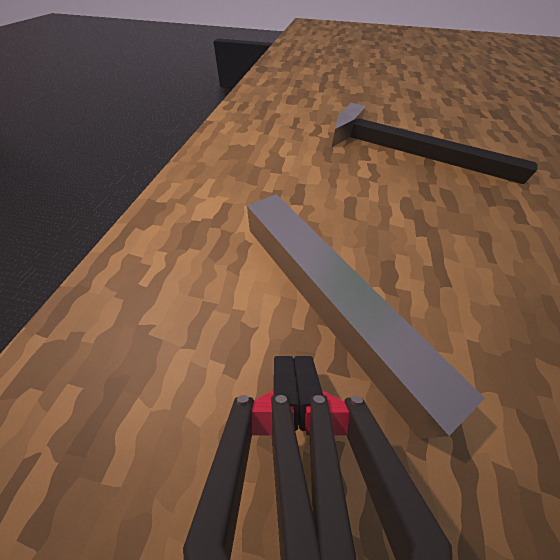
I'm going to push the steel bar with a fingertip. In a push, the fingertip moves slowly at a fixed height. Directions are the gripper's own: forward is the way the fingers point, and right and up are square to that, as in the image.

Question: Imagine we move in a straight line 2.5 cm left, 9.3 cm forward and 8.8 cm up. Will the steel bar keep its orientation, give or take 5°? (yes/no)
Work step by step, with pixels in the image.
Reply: The push goes from [293, 366] to [259, 212].
In the image, it goes mostly up.
The center of mass is at [332, 289].
The push's line passes left of the center of mass.
Pushing up, left of the center of mass, turns it clockwise.
Answer: no

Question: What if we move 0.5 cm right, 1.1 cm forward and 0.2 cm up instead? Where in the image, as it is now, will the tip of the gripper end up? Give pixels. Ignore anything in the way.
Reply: [300, 353]
